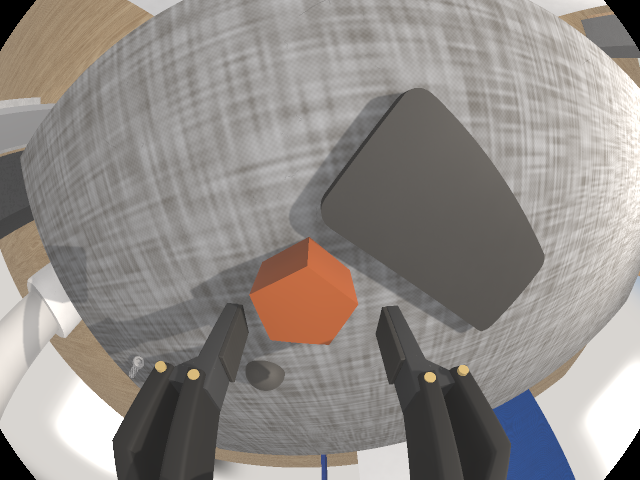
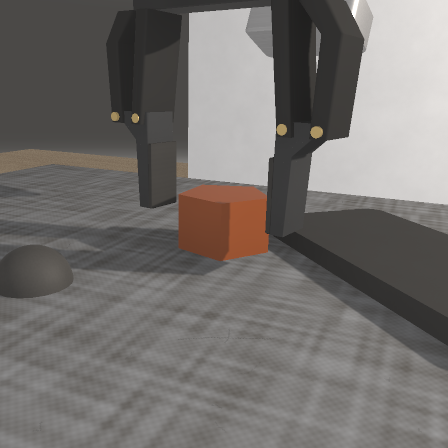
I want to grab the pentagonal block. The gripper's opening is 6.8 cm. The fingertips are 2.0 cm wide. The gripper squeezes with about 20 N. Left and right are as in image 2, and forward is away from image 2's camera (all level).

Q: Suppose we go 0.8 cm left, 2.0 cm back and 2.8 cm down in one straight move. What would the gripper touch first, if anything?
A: The table
